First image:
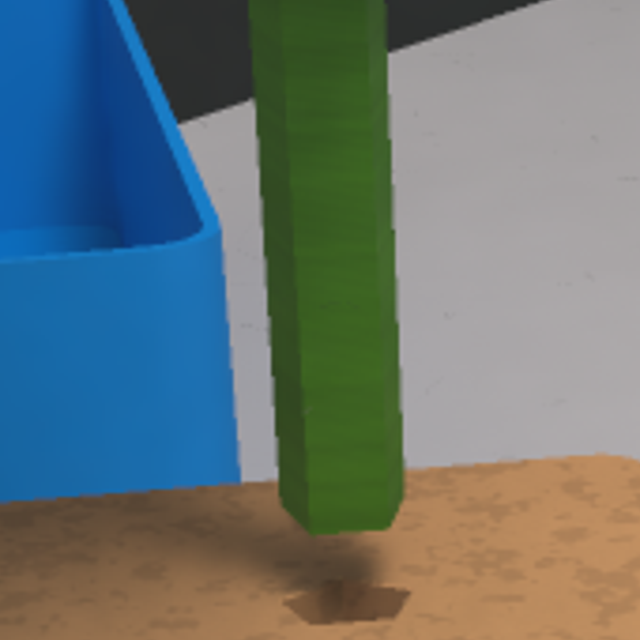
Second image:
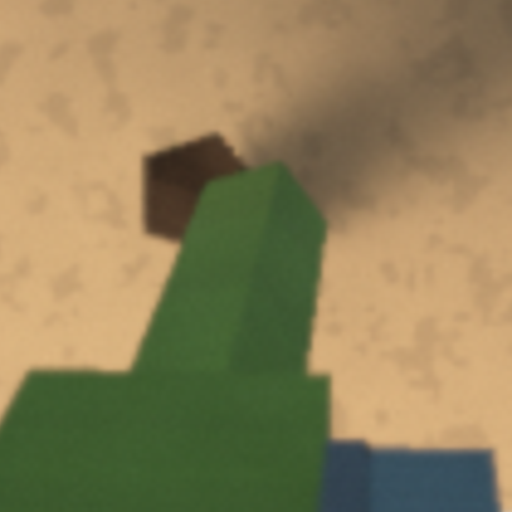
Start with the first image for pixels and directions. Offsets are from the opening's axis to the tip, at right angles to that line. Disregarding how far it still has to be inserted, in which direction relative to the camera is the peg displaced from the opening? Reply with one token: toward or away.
away
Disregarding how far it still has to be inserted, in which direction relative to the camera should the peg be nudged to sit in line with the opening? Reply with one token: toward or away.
toward
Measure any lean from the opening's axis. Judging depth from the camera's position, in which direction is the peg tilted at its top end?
Toward the camera's position
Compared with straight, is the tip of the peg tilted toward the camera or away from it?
The tip is tilted 6° away from the camera.
